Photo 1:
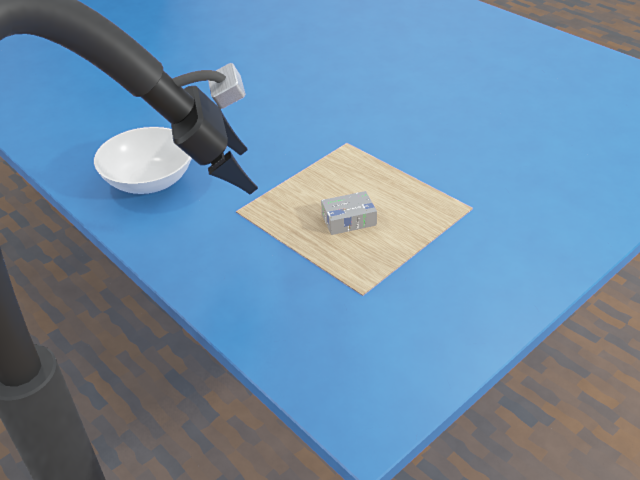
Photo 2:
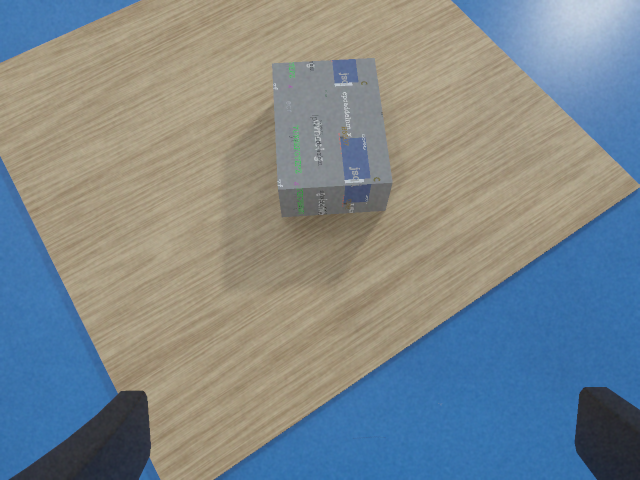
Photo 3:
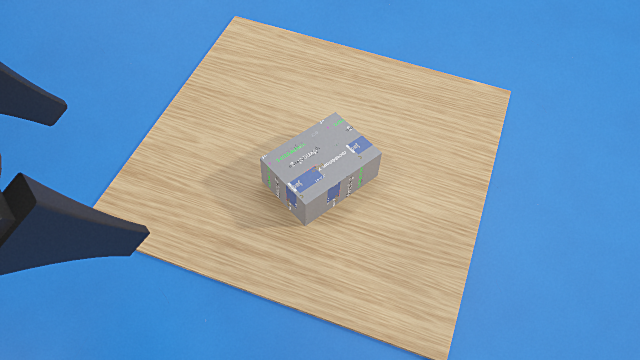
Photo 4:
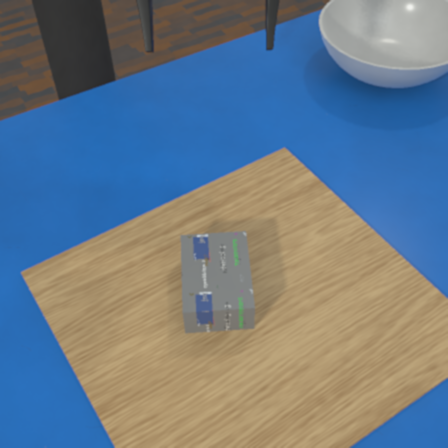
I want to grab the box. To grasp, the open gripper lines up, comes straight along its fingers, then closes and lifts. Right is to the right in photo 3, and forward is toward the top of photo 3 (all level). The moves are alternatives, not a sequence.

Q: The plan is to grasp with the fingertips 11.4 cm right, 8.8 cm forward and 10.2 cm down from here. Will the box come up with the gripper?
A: Yes.

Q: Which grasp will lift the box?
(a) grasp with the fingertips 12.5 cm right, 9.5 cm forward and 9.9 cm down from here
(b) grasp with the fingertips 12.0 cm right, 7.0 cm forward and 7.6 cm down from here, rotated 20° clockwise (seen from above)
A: (a)

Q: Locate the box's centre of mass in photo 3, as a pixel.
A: (320, 167)
